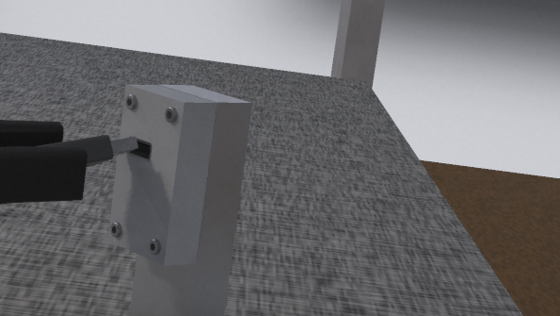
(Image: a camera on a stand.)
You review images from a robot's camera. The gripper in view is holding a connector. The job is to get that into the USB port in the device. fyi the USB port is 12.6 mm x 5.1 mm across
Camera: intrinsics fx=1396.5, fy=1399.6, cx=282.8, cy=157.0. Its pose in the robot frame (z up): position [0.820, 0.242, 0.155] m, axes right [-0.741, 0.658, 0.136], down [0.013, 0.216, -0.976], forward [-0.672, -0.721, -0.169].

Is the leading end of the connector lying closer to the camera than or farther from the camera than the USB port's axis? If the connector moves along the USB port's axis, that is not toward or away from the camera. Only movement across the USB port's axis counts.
Farther

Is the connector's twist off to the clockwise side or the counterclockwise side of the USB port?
counterclockwise

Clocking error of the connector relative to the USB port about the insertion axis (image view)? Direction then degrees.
CCW 23 deg

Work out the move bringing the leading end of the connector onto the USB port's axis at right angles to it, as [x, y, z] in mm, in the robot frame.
[0.0, 3.3, -0.6]

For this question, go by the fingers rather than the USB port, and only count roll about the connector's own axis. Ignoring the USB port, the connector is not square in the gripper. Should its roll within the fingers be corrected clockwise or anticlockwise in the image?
Clockwise

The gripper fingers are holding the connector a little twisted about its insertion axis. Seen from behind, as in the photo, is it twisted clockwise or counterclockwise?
Counterclockwise

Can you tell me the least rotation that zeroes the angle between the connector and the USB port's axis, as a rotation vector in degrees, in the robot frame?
[0, -8, 1]

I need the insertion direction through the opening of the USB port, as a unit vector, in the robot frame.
[-1.00, 0.00, 0.00]

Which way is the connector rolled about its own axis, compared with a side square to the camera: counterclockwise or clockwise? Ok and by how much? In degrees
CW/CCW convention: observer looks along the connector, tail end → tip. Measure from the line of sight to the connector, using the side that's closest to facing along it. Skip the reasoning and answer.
Counterclockwise, 5°

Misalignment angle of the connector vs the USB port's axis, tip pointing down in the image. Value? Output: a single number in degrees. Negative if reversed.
-8

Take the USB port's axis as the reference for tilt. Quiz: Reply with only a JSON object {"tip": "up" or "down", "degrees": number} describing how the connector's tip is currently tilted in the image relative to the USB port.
{"tip": "up", "degrees": 8}

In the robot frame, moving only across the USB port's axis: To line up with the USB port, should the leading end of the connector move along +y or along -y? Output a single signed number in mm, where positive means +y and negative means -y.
3.3
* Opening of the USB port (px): (139, 148)
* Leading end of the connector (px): (128, 145)
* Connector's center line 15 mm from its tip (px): (93, 151)
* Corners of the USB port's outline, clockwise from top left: (130, 138), (150, 145), (148, 159), (128, 152)
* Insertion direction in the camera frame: [0.74, -0.01, 0.67]
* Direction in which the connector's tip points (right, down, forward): [0.76, -0.15, 0.63]
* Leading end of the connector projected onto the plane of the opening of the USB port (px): (134, 145)
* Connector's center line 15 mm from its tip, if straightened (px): (94, 145)
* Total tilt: 8°
